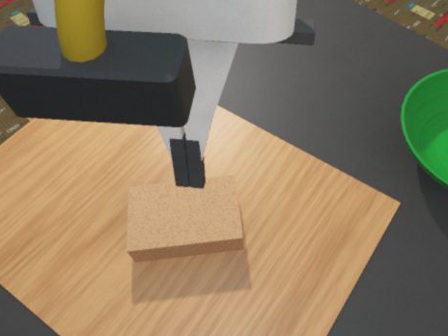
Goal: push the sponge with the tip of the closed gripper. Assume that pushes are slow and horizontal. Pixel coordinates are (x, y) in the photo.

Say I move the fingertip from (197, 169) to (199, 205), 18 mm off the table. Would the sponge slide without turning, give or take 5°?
No.

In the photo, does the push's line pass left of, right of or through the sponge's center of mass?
Right of it
